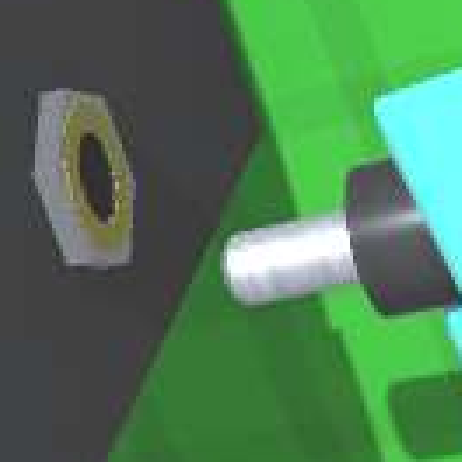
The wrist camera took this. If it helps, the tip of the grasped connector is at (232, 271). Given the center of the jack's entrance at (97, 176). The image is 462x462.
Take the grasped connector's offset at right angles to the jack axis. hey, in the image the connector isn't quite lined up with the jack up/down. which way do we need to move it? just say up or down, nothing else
up

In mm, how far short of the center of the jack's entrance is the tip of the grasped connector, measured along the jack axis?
1.4 mm

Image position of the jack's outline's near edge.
(79, 179)

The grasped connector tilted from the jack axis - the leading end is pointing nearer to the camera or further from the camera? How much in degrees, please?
1° further

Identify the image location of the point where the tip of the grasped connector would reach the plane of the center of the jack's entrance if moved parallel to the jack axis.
(214, 275)

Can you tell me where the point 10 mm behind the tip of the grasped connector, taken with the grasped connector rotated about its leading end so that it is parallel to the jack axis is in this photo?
(361, 248)

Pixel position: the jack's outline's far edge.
(114, 174)

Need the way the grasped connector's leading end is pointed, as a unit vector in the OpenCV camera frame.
[-0.87, 0.21, 0.45]

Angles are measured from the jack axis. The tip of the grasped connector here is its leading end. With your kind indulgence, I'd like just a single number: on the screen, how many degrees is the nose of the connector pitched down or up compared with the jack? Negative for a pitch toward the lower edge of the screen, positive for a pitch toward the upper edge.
-2°

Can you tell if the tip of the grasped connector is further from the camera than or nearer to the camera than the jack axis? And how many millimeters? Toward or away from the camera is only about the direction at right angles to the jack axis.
19.2 mm further

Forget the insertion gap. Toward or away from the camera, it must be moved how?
Toward the camera

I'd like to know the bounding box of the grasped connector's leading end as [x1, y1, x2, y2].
[222, 247, 242, 296]

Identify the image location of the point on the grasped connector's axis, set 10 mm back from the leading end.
(359, 244)
